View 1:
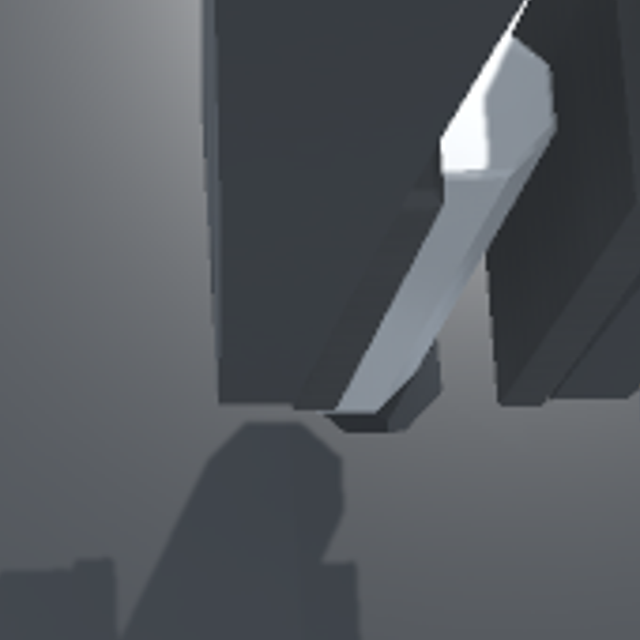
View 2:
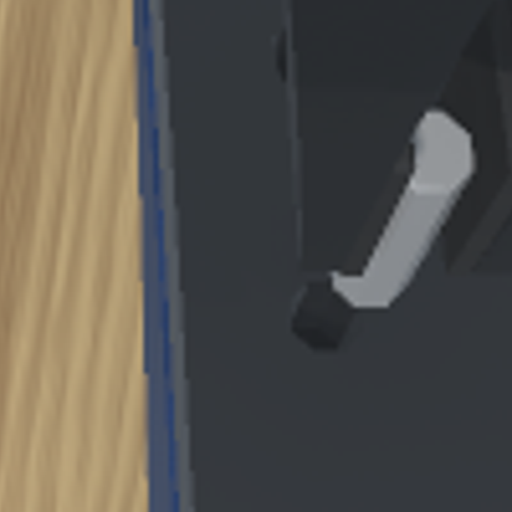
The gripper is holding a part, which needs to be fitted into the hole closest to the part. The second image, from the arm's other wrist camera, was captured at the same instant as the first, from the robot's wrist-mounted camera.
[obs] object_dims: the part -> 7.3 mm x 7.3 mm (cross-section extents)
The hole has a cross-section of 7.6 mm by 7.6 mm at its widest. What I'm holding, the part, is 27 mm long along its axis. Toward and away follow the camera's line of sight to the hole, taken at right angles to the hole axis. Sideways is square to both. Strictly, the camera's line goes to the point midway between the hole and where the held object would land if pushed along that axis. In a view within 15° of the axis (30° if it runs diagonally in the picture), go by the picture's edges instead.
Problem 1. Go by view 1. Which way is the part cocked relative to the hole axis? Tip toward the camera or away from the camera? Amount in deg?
Toward, 1°

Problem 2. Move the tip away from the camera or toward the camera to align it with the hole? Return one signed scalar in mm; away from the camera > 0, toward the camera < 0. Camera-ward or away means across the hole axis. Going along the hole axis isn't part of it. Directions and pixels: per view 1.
2.9

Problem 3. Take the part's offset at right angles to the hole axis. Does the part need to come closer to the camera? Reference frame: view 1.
No.
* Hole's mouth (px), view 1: (369, 366)
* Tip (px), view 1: (342, 348)
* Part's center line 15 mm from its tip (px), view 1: (404, 223)
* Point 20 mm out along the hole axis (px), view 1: (452, 214)
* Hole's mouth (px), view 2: (327, 315)
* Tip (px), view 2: (367, 273)
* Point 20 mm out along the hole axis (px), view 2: (364, 234)
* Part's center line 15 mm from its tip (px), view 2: (399, 211)
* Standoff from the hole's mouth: 7.1 mm
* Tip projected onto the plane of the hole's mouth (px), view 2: (354, 300)
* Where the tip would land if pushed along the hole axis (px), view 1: (317, 396)

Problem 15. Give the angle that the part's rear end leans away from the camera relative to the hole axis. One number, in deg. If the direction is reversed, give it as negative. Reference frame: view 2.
-1
